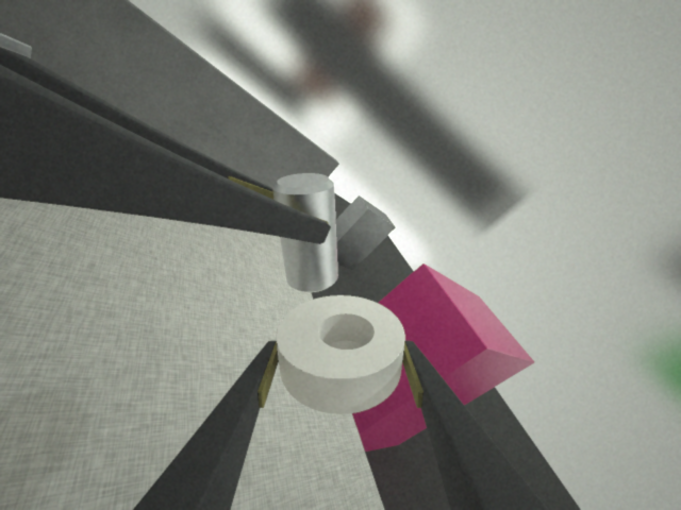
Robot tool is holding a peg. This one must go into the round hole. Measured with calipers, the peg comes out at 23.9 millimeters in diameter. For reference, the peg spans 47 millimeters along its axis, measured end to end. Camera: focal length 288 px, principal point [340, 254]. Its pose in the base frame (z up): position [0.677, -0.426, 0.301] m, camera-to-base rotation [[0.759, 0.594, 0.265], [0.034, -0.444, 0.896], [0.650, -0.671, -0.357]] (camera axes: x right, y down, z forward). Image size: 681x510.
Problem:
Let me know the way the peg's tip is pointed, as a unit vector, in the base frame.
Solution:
[0.67, 0.07, -0.74]
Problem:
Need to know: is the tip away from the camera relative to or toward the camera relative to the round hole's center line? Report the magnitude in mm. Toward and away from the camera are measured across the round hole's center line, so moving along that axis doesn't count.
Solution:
Away, 7.2 mm
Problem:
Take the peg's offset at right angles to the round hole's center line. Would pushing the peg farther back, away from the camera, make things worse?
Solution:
Yes
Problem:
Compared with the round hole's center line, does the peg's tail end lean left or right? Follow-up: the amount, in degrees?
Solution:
Left, 2°
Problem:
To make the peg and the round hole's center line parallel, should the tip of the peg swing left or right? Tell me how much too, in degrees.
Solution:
Left, 2°
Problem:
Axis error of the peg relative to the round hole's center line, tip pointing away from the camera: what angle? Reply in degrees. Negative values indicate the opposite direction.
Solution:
6
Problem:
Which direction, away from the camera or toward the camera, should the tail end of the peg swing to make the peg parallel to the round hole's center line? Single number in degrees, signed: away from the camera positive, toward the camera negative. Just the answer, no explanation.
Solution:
6
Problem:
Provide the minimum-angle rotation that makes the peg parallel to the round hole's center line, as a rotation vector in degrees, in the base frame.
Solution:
[-5, 2, -4]
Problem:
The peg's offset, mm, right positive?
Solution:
-15.5 mm
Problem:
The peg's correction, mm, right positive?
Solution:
15.5 mm
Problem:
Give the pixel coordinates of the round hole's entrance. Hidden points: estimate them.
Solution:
[346, 330]
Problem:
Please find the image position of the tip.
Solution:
[312, 279]
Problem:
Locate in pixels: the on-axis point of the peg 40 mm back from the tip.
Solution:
[304, 196]
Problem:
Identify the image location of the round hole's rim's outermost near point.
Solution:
[348, 349]
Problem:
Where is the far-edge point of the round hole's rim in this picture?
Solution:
[344, 313]
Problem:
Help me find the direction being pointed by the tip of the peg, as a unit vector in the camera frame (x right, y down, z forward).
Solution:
[0.03, 0.87, 0.50]
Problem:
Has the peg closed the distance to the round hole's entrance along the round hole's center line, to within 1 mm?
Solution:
No
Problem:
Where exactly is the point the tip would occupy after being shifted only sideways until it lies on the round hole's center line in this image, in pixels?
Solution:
[346, 286]
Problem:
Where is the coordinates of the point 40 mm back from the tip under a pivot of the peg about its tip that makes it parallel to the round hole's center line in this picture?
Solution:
[308, 194]
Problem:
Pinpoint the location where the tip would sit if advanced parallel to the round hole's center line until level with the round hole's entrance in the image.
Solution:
[314, 321]
